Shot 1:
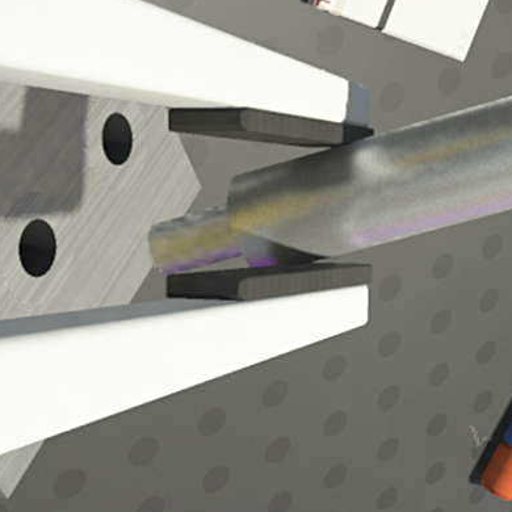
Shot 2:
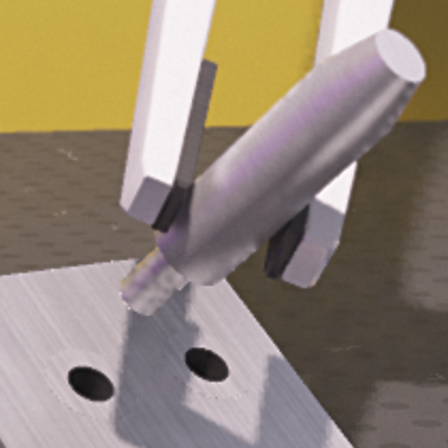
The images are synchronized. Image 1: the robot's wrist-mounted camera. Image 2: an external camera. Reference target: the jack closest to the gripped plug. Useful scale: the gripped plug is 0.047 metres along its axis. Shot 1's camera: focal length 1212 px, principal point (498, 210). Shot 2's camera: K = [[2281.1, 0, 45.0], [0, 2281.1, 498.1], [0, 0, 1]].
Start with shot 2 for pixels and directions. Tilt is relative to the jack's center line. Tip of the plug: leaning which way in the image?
Left
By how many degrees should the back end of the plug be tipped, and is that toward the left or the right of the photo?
16°, toward the left.
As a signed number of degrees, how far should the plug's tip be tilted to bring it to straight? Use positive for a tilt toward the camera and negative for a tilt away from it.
+2°
